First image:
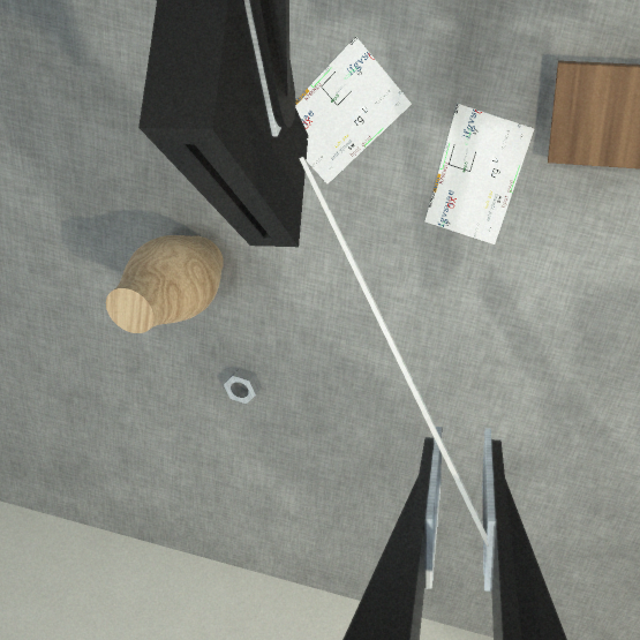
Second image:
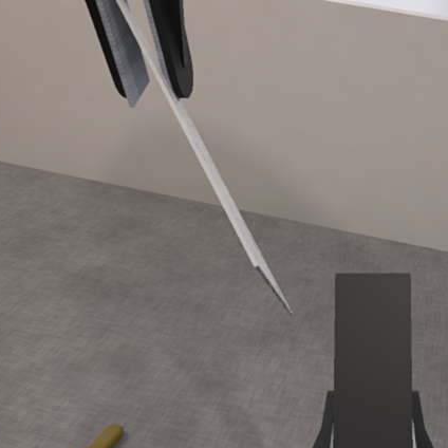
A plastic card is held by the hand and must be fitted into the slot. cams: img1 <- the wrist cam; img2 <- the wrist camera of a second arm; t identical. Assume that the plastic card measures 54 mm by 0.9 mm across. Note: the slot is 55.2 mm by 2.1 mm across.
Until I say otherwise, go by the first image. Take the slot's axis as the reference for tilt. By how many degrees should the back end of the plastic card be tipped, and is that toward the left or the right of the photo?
27°, toward the left.

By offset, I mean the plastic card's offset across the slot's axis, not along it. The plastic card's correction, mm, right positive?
-22.6 mm

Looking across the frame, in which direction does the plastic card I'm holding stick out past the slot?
To the right.

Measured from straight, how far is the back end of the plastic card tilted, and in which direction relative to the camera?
10°, toward the camera

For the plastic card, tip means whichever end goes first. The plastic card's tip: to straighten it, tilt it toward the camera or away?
Toward, by 10°.

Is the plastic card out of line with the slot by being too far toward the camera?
Yes
